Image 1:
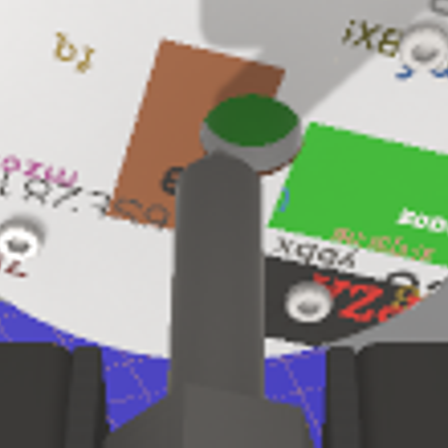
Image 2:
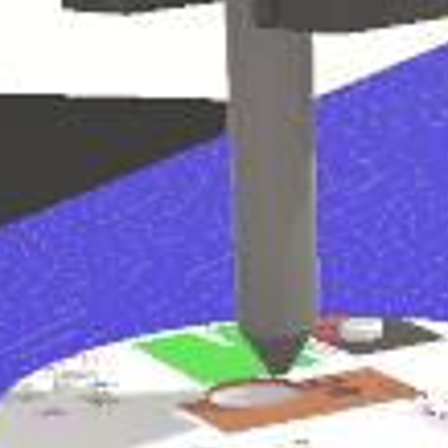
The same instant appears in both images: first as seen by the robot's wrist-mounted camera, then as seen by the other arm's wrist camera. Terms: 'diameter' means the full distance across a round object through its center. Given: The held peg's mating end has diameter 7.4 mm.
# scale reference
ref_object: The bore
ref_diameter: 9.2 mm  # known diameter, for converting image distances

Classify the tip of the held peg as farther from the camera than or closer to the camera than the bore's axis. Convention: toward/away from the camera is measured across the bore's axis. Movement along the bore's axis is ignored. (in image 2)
closer
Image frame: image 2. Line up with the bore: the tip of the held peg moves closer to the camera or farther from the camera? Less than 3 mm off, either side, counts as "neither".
neither
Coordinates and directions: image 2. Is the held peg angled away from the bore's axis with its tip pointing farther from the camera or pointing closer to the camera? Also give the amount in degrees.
0 deg
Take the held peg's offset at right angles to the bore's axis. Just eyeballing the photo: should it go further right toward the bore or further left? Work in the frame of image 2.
It should go further left.
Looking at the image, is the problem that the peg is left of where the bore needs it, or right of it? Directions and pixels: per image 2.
It's right of it.
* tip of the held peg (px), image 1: (219, 156)
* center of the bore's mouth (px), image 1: (252, 136)
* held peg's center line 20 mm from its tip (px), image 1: (217, 317)
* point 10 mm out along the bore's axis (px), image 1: (252, 211)
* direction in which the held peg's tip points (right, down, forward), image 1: [0.00, -0.72, 0.69]
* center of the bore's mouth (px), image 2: (254, 391)
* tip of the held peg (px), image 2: (278, 374)
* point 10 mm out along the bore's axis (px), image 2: (250, 283)
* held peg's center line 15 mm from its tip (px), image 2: (274, 207)
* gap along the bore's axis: 2 mm
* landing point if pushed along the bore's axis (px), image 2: (279, 395)
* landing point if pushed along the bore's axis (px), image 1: (220, 141)
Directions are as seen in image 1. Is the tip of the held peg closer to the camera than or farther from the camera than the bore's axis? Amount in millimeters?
1 mm farther
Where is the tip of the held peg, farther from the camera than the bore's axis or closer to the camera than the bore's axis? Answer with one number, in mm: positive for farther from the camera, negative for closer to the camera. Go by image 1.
1
